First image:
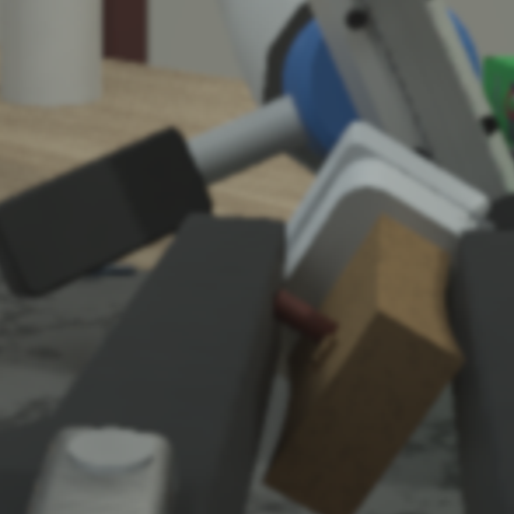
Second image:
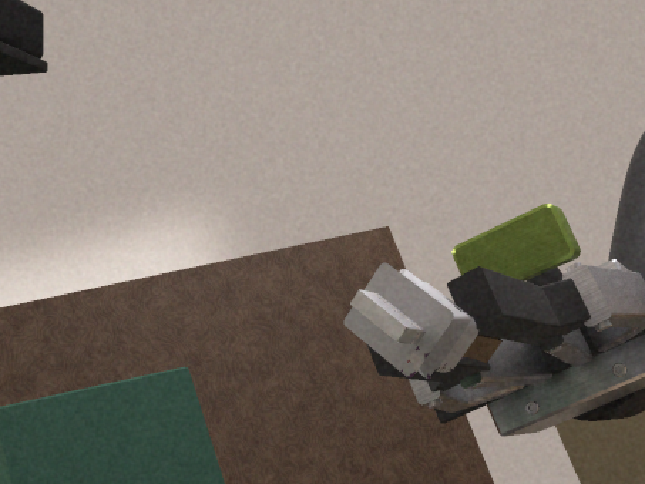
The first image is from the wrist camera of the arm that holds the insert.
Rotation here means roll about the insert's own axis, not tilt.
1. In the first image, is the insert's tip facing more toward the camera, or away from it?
Away

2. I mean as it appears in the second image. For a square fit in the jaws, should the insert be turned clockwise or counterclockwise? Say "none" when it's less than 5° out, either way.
Clockwise

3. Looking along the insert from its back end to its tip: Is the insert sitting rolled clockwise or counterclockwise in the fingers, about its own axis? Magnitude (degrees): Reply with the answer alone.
Clockwise, 29°
